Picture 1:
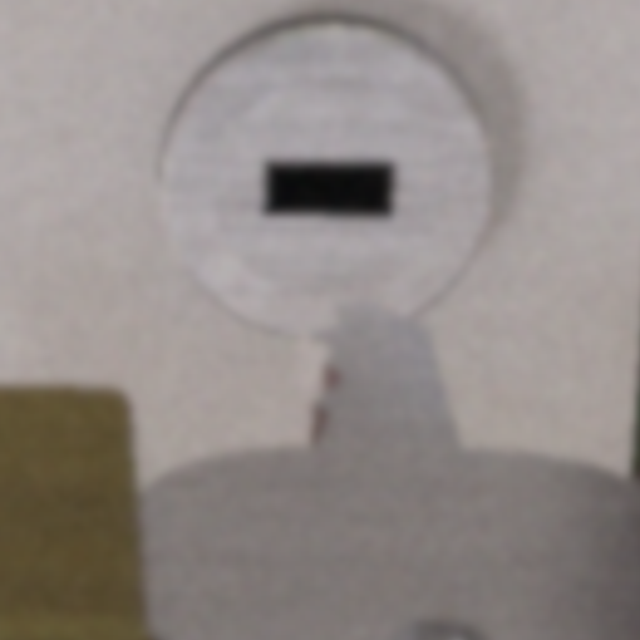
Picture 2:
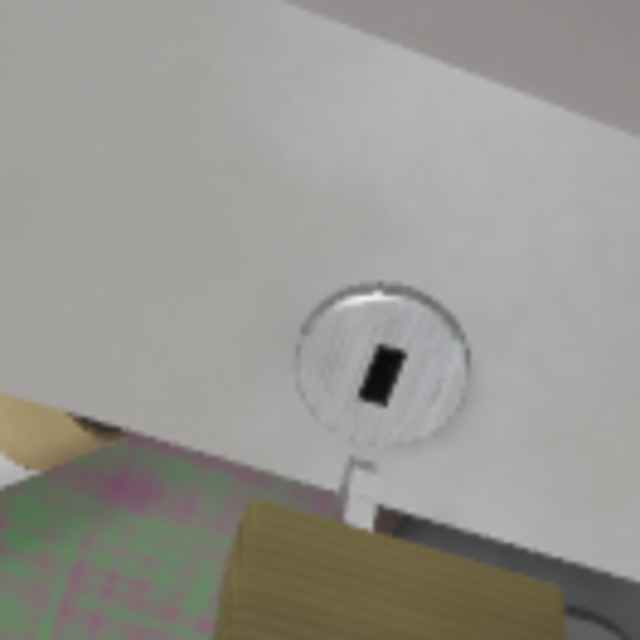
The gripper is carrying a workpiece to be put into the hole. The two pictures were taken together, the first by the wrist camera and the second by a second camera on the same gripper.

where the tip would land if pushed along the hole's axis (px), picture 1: (328, 213)
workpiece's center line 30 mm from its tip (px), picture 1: (419, 598)
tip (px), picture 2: (360, 467)
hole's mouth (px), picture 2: (381, 375)
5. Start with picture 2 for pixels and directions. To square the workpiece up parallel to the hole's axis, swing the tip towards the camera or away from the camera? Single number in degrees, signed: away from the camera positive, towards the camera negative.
0
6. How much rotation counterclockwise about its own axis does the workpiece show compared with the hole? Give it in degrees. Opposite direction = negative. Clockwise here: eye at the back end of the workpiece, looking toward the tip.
0
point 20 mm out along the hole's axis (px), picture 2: (372, 496)
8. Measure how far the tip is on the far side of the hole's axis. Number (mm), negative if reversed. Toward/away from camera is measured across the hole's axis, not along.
0
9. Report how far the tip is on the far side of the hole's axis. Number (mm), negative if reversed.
0
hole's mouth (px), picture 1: (329, 188)
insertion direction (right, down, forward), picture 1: [0.02, -0.33, 0.94]
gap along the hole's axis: 16 mm
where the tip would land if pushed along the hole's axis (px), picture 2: (368, 371)
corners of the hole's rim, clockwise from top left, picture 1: (264, 159), (396, 161), (393, 218), (261, 216)
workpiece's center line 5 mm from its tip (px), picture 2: (357, 500)
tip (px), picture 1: (355, 327)
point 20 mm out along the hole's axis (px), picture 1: (362, 328)
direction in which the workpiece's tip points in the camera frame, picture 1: [0.02, -0.33, 0.94]
